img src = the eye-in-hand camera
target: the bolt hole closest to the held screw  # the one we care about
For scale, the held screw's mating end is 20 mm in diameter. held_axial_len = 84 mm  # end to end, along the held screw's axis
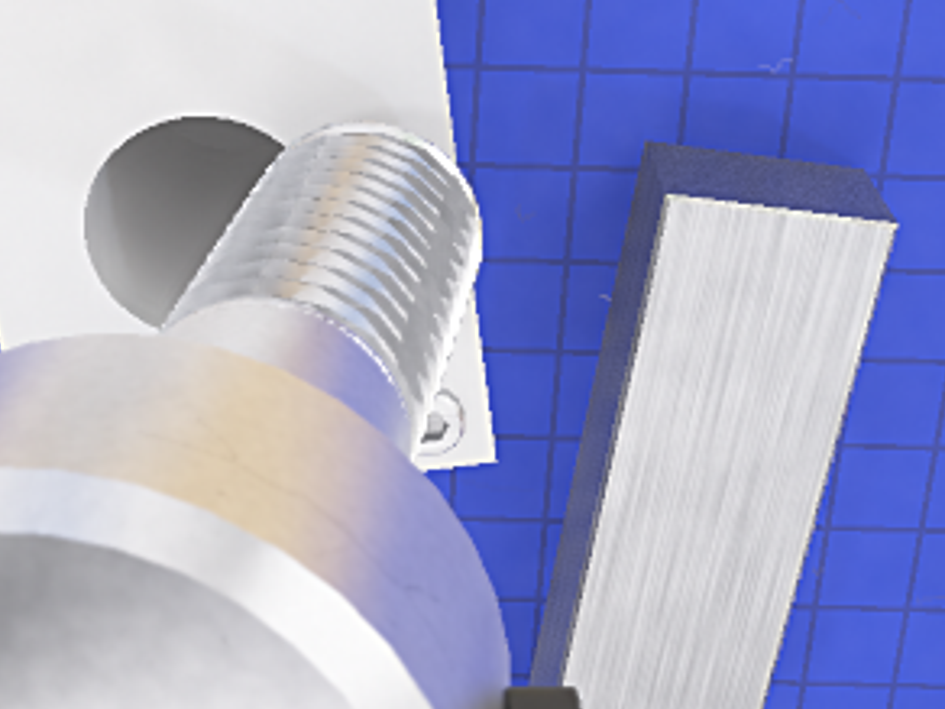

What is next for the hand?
Tilt the held screw's rear end 10.5° right, pivoting on its leading end. Move the held screw 14.0 mm left and 3.3 mm farther from the camera. Then slide it straight in.
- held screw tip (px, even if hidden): (369, 229)
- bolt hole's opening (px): (204, 230)
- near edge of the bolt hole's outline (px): (211, 116)
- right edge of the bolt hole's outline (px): (325, 239)
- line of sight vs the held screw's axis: 22.4°
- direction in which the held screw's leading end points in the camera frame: [0.18, -0.38, 0.91]
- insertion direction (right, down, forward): [0.00, -0.43, 0.90]
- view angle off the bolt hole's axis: 23.4°
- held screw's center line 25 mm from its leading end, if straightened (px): (372, 364)
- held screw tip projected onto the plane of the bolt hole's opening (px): (369, 207)
